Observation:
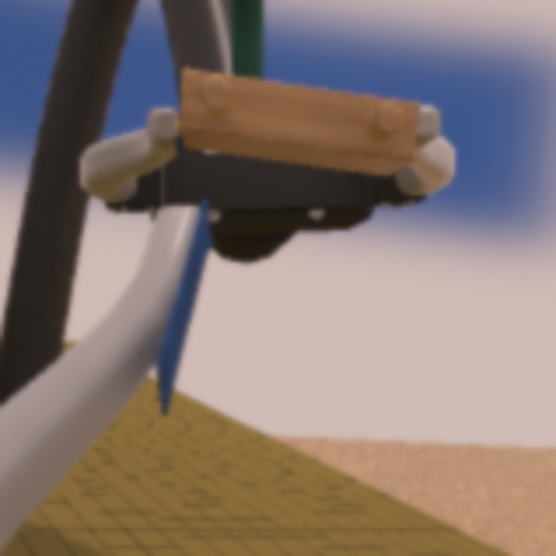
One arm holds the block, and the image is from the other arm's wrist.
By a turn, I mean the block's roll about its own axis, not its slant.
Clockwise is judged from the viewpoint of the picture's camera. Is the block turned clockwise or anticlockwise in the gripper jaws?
clockwise

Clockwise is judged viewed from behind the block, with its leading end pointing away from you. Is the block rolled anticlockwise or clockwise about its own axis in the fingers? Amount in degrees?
anticlockwise, 9°

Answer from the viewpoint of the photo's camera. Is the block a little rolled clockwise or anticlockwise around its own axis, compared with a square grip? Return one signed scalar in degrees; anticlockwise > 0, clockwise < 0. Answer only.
-9
